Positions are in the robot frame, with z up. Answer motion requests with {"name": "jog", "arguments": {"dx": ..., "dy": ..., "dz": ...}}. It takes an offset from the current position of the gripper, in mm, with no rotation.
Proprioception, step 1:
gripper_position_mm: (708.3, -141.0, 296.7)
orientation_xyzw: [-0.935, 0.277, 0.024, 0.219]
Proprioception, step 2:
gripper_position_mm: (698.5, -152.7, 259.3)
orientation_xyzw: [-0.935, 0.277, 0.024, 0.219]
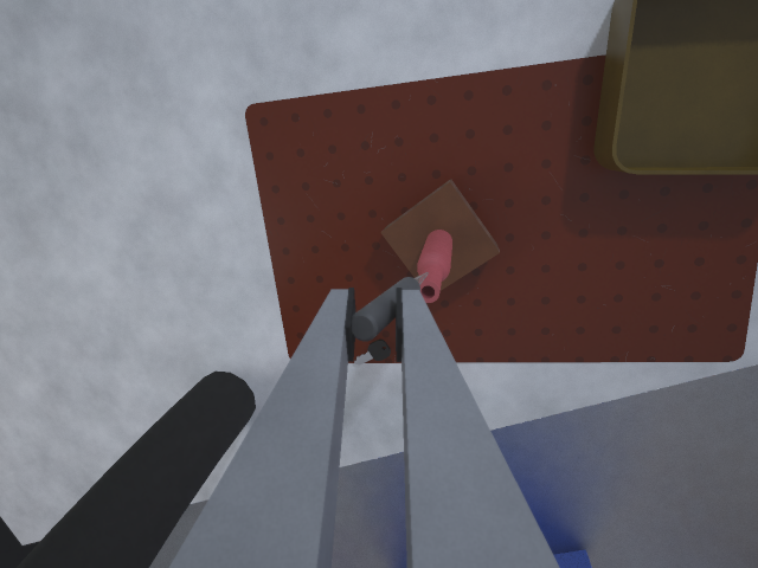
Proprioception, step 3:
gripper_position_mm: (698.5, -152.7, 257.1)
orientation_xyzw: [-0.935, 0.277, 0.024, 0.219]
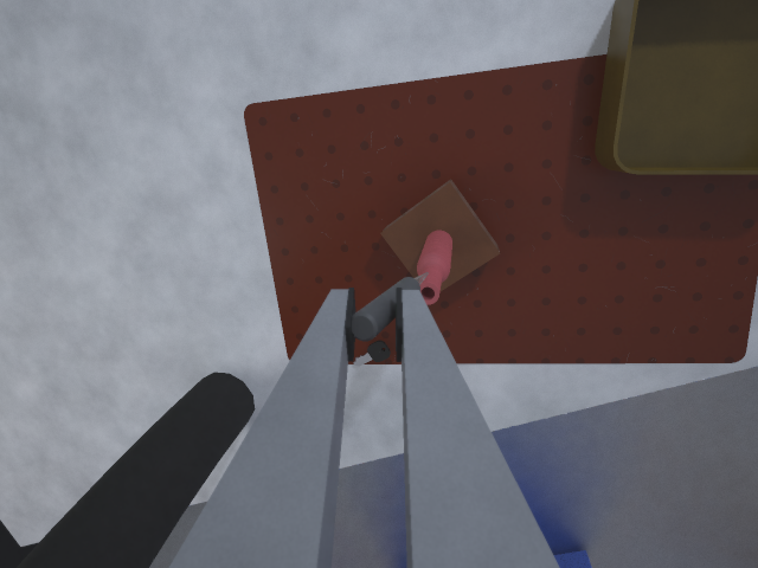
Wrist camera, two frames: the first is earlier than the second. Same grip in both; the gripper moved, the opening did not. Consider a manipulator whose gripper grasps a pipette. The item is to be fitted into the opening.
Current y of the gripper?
-152.7 mm
